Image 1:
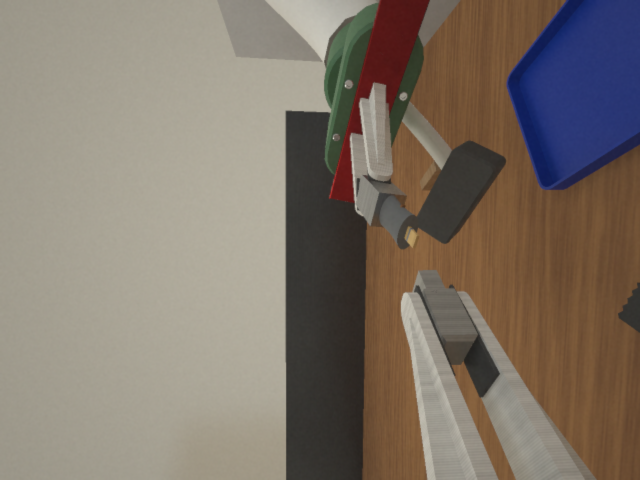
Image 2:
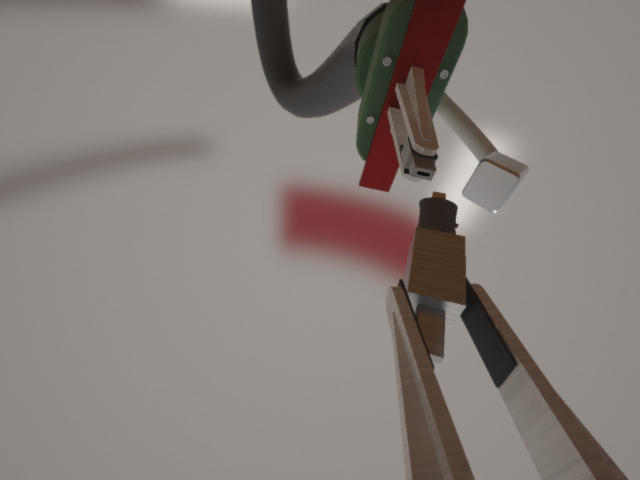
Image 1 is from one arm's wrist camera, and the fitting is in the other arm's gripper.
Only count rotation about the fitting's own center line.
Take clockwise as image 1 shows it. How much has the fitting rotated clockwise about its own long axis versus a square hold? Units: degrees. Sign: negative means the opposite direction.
1.6
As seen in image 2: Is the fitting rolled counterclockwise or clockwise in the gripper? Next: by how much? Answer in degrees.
1.6 degrees counterclockwise
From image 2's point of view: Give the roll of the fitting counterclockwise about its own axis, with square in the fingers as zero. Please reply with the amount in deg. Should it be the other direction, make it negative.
1.6
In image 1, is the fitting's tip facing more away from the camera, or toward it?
toward
